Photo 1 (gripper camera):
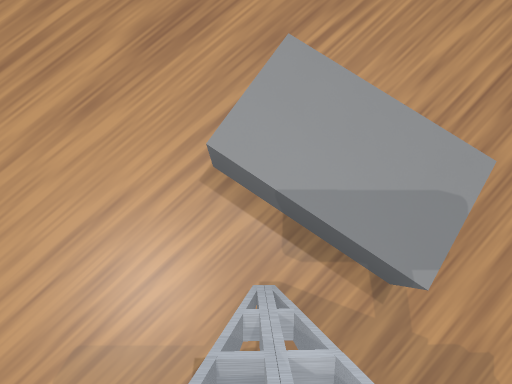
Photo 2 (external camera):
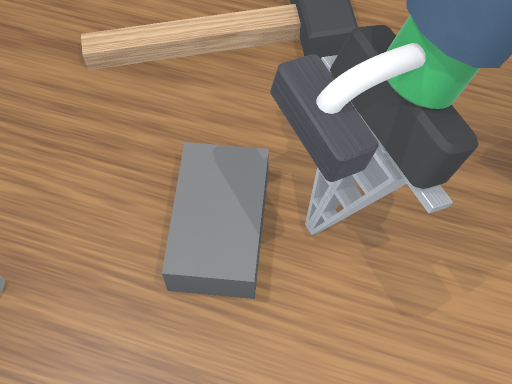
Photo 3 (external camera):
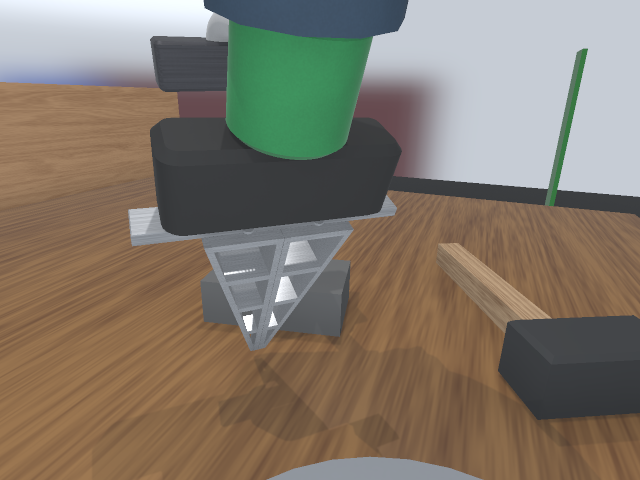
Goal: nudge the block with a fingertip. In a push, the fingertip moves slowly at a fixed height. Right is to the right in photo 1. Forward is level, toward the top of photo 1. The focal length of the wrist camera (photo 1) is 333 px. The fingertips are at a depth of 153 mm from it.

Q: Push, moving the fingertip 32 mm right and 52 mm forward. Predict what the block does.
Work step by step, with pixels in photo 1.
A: The push goes from (263, 290) to (328, 180).
In photo 1, it goes mostly up.
The center of mass is at (341, 164). Projected to the push's height, it's at (336, 168).
The push's line passes through the center of mass.
Pushing up, through the center of mass, slides it with almost no turn.
Answer: It slides along with almost no turn.
